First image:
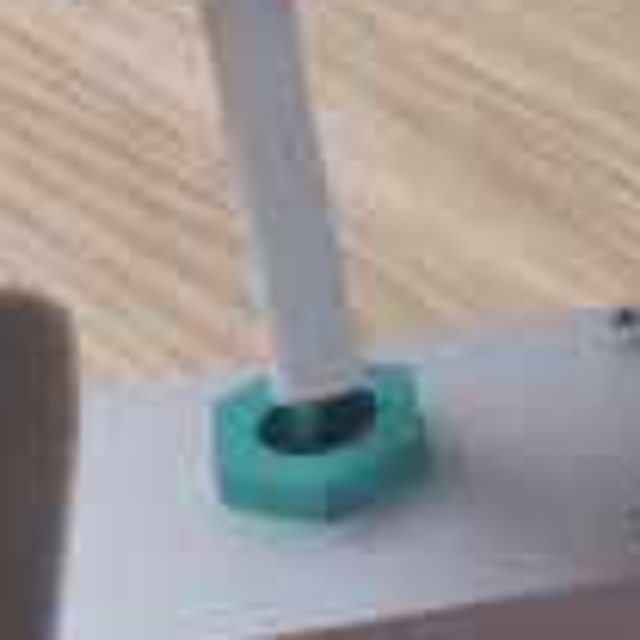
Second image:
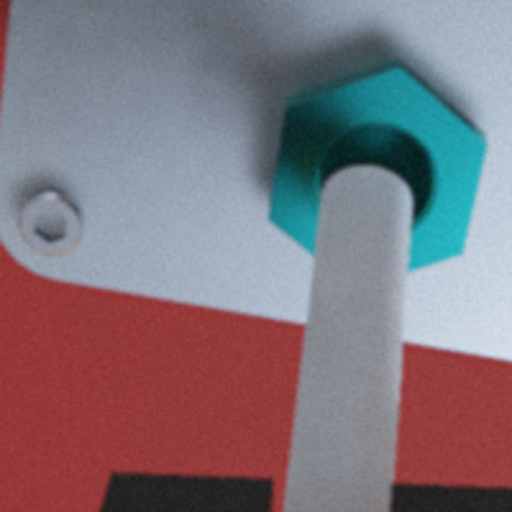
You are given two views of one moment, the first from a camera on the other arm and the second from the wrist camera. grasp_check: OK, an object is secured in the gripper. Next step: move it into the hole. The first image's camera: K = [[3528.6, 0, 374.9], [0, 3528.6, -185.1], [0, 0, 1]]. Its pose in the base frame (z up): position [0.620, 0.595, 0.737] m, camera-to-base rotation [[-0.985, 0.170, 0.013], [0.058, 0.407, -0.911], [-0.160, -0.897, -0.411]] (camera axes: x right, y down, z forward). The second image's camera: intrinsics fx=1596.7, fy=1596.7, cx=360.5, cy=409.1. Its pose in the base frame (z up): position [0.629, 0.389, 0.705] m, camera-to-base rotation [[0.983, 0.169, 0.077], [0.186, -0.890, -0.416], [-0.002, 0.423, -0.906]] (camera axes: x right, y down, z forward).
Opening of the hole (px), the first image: (315, 417)
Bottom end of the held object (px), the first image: (319, 390)
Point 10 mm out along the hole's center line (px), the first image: (295, 315)
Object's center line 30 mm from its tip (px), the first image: (252, 32)
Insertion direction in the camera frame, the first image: [0.16, 0.90, 0.41]
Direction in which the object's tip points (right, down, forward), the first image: [0.18, 0.98, 0.00]
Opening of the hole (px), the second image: (376, 182)
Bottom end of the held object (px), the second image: (366, 201)
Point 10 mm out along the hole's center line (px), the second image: (377, 220)
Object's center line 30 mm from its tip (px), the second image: (340, 480)
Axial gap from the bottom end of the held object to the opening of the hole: 1.7 mm
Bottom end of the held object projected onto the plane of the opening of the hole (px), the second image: (366, 194)
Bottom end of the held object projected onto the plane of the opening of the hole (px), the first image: (322, 408)
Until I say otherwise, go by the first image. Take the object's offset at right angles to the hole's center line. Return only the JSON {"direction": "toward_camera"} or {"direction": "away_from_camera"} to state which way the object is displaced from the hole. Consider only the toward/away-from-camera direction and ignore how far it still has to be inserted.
{"direction": "away_from_camera"}
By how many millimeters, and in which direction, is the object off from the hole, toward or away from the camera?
1.2 mm away from the camera
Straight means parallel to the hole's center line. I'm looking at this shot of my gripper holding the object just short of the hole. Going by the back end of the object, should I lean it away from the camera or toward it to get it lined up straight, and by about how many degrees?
Toward the camera, 24°
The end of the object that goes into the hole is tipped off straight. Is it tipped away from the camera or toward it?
toward
